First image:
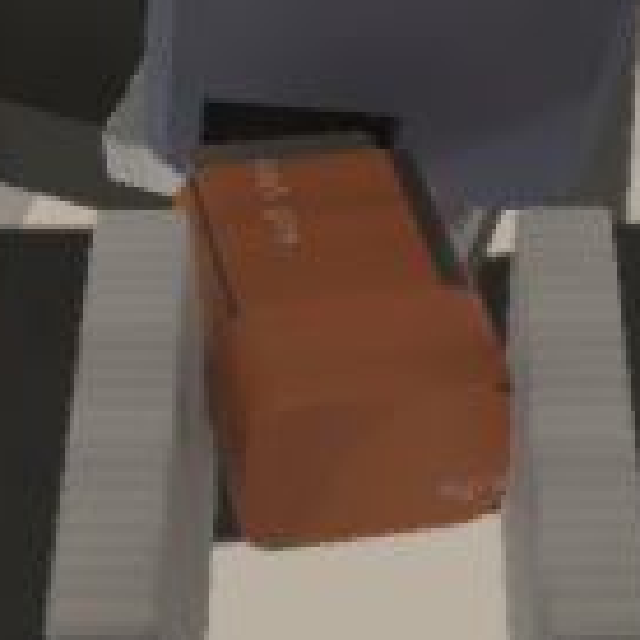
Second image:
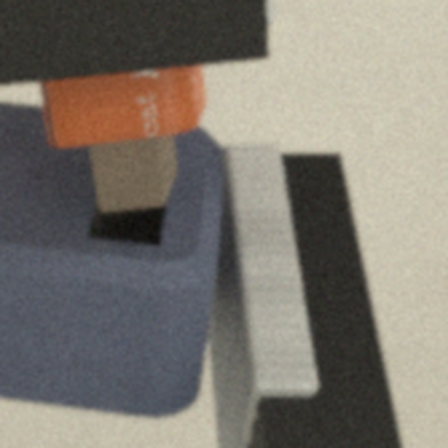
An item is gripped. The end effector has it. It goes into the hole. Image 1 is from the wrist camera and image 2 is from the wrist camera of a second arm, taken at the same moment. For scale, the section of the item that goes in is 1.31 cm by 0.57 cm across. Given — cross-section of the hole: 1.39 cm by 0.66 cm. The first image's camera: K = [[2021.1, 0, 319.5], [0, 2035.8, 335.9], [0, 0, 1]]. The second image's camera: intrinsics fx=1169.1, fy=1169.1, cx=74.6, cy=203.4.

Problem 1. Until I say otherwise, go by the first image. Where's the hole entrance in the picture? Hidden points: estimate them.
x=299, y=136
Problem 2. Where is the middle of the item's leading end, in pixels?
x=274, y=169
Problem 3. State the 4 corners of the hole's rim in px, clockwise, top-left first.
x=203, y=98, x=403, y=116, x=390, y=172, x=198, y=155
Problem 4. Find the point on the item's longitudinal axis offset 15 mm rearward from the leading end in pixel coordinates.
x=327, y=316
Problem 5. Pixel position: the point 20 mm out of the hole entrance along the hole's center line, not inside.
x=287, y=381
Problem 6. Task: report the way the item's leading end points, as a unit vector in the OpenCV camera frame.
[-0.24, -0.70, 0.68]
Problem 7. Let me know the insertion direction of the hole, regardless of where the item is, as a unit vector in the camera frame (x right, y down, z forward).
[0.03, -0.85, 0.52]
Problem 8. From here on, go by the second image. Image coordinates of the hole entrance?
x=131, y=204
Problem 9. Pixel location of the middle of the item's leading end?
x=141, y=191
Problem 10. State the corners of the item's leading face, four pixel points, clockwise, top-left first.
x=120, y=179, x=176, y=173, x=164, y=205, x=102, y=212
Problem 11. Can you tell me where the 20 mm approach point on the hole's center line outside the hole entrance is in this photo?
x=148, y=1
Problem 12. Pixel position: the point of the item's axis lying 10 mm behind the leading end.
x=125, y=84
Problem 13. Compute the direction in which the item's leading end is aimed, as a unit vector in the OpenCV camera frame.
[0.15, 0.96, 0.22]
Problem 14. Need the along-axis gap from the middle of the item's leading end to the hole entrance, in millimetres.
2.4
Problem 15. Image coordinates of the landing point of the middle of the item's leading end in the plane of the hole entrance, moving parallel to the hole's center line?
x=139, y=213
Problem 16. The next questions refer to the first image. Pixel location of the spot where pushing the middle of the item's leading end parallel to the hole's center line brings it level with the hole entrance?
x=276, y=142
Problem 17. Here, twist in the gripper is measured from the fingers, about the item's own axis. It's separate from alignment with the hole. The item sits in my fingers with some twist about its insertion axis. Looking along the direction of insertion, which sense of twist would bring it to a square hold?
Counterclockwise
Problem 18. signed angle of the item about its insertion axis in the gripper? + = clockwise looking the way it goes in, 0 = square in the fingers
+7°
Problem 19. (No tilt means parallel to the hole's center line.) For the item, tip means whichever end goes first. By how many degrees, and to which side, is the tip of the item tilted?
15° to the left
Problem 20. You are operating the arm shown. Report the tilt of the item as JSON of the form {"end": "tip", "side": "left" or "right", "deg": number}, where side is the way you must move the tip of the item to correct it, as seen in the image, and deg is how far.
{"end": "tip", "side": "right", "deg": 15}
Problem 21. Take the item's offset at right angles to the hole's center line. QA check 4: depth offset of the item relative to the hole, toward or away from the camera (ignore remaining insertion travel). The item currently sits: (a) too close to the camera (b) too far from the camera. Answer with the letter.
b
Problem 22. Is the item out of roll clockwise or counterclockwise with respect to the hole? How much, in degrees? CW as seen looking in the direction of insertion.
1° clockwise
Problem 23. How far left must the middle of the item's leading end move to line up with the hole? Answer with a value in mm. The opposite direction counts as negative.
-1.6
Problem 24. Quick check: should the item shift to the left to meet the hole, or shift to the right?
It should shift to the right.
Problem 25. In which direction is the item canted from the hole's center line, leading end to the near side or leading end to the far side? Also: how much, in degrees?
13° to the far side
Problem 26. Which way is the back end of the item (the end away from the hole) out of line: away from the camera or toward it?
Toward it
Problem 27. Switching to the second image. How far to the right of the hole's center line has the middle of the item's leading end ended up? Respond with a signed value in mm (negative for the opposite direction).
+0.8
